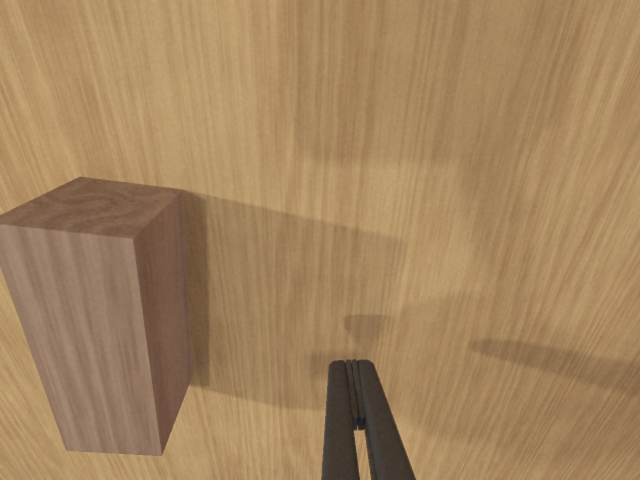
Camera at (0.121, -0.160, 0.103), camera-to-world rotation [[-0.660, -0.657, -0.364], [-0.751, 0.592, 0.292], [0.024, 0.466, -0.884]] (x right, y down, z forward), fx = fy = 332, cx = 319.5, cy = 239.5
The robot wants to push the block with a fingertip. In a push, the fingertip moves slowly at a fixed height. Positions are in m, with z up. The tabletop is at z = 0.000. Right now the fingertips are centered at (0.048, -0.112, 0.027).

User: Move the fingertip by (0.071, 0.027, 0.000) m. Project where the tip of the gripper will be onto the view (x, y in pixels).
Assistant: (108, 275)

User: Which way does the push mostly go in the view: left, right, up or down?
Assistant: left

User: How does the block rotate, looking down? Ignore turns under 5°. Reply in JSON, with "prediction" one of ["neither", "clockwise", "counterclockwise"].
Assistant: {"prediction": "counterclockwise"}

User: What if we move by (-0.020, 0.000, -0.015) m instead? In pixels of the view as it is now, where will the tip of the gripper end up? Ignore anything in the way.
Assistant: (378, 360)

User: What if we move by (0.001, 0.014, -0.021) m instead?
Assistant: (315, 337)

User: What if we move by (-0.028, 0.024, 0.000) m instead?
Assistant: (346, 434)
